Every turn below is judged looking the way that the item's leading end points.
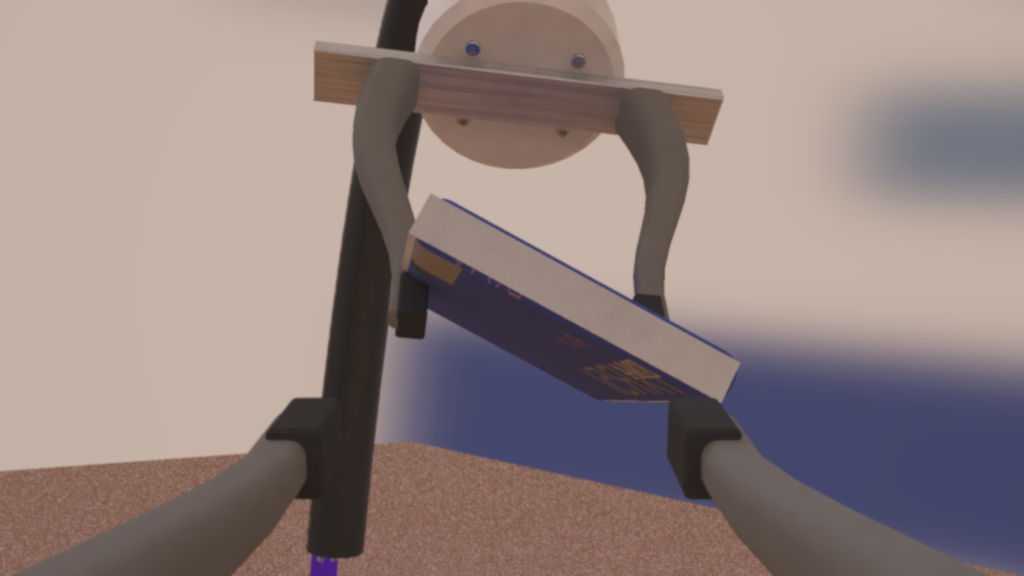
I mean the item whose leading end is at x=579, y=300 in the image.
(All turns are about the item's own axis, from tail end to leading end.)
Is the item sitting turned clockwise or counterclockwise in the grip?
Counterclockwise
